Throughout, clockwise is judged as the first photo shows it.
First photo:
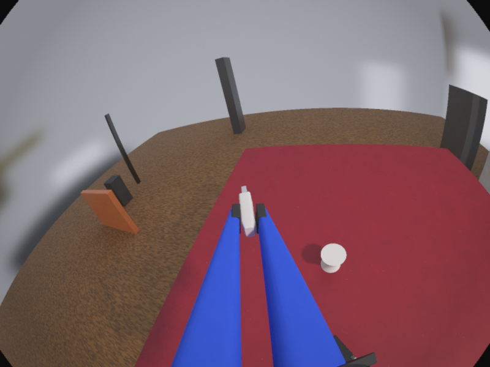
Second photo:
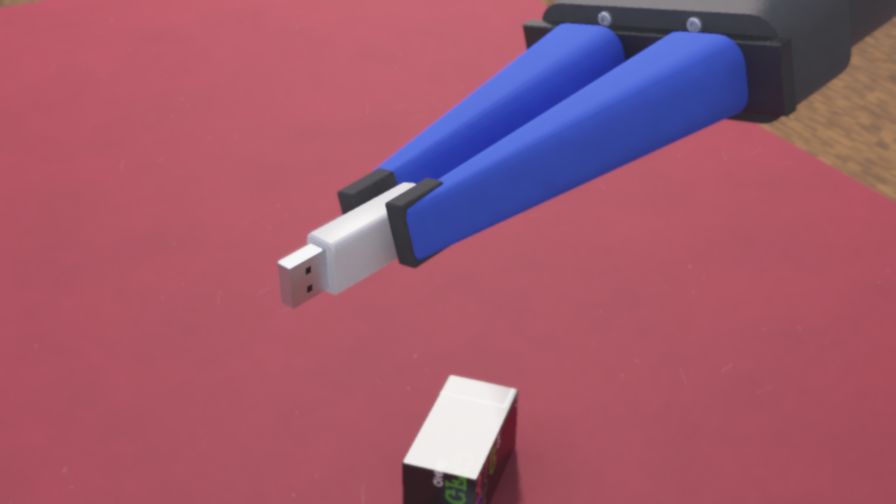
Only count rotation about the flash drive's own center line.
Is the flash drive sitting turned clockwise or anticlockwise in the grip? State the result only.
anticlockwise
